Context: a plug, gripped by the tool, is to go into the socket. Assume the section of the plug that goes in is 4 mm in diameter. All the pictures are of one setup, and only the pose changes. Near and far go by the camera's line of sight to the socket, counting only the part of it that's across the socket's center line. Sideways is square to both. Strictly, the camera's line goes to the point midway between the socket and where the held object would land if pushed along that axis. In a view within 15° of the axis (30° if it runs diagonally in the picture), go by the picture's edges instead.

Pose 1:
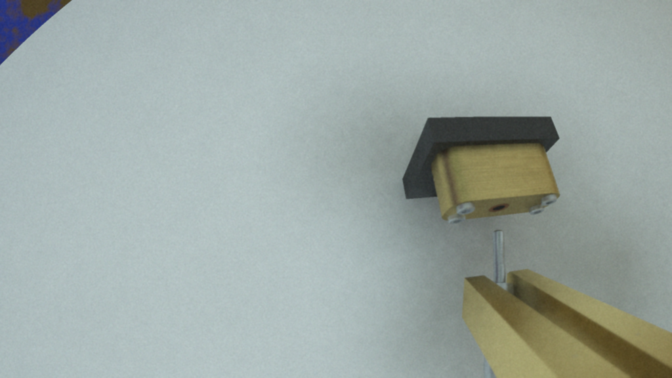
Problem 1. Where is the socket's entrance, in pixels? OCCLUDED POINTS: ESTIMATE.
(498, 207)

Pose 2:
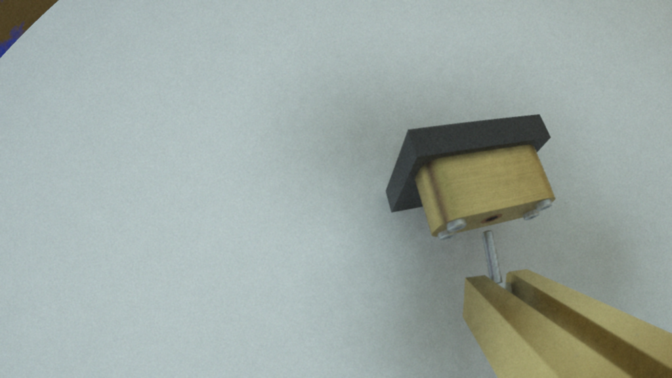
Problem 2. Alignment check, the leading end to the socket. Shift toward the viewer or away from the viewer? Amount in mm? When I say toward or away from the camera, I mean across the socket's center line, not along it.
5 mm toward
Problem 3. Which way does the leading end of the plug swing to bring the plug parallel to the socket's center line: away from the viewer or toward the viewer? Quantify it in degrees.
3° toward
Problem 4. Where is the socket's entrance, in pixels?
(491, 218)

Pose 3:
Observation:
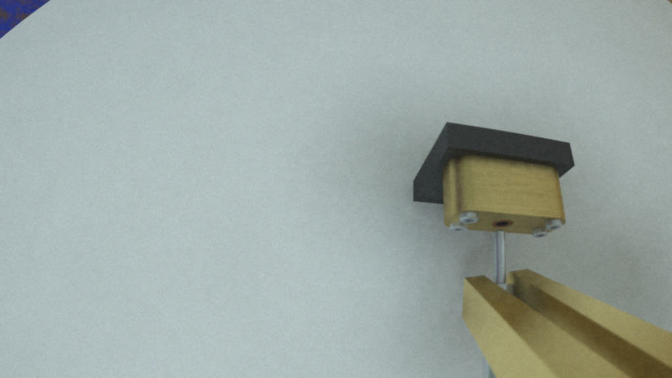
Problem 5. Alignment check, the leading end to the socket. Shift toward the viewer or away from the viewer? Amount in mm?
2 mm away
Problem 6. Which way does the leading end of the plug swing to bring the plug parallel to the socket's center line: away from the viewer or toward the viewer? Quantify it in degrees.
3° away
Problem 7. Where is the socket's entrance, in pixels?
(502, 223)

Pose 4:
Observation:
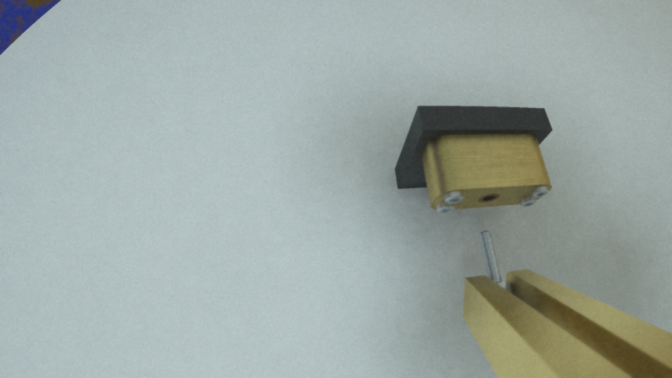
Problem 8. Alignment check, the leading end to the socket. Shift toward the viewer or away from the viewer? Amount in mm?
1 mm toward
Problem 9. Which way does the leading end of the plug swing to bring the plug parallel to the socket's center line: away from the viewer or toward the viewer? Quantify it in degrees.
1° toward
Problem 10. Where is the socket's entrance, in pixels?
(488, 198)

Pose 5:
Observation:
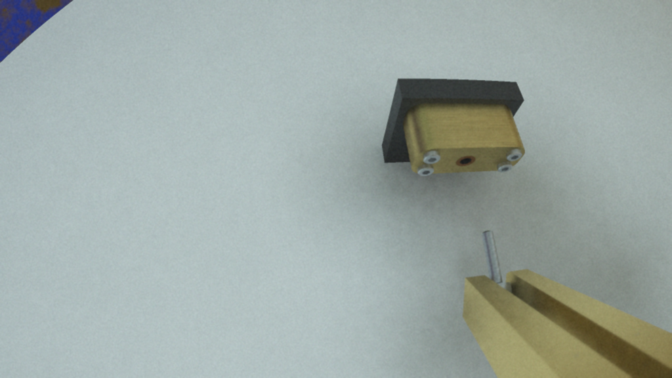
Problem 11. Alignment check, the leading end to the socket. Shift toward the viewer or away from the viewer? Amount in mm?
3 mm away
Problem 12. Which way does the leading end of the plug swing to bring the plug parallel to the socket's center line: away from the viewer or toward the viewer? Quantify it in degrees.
2° away
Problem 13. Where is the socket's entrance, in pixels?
(465, 161)

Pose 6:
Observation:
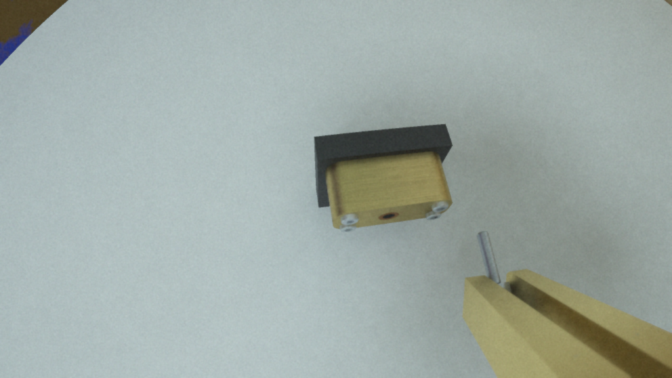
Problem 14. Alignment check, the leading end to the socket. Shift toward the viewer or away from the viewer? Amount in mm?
6 mm away
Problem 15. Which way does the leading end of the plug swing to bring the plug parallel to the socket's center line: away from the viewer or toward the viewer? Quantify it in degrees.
1° away
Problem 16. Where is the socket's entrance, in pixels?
(388, 216)

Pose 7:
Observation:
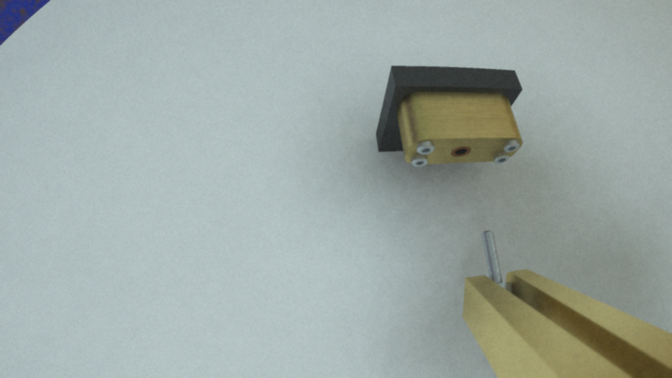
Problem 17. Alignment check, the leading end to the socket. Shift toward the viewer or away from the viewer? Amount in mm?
2 mm toward
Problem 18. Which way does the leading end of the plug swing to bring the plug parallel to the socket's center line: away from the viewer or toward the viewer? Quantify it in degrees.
0°
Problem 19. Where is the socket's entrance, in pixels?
(461, 151)

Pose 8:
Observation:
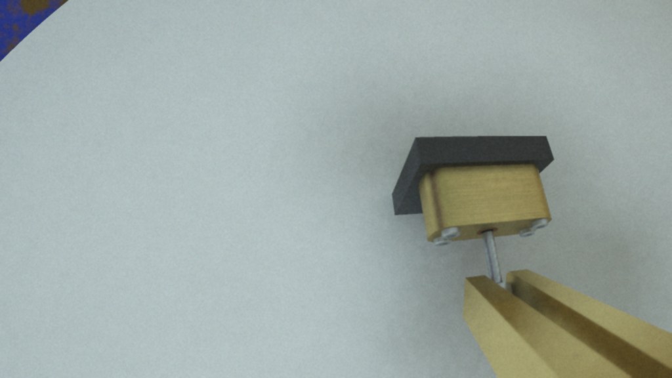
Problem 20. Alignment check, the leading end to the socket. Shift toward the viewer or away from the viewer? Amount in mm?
0 mm
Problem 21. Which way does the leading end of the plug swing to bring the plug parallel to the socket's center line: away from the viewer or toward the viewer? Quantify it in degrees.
0°
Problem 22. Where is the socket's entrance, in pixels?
(487, 231)
